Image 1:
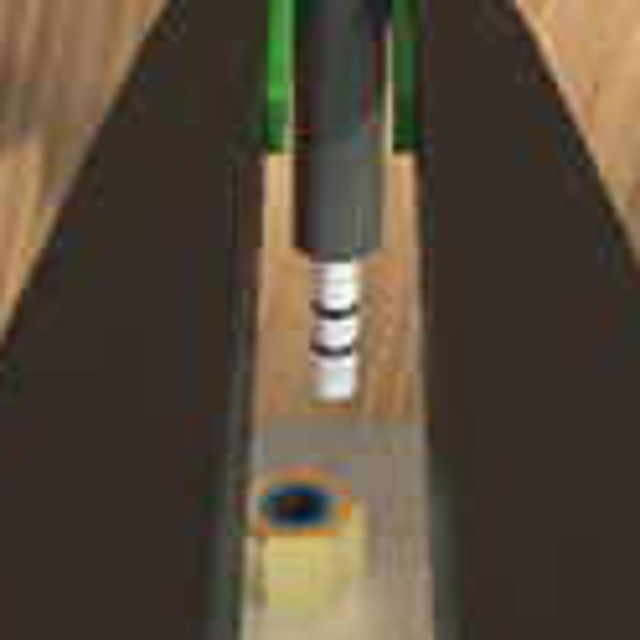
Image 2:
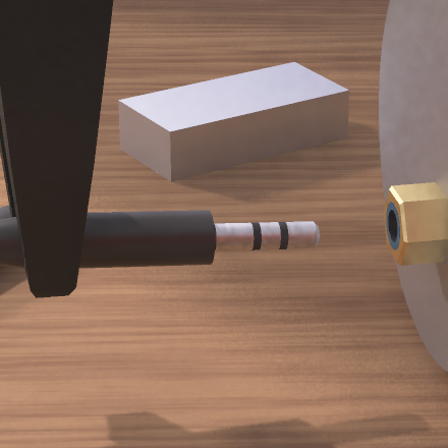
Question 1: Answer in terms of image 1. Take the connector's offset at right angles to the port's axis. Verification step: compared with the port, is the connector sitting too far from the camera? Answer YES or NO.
YES

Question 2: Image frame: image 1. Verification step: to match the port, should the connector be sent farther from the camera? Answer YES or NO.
NO

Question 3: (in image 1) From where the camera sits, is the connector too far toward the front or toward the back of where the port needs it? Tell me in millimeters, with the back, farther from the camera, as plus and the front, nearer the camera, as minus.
+2 mm

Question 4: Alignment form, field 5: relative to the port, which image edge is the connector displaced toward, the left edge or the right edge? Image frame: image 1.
Right edge

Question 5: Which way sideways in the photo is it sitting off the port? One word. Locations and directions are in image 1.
right

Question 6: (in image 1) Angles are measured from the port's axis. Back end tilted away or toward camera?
toward
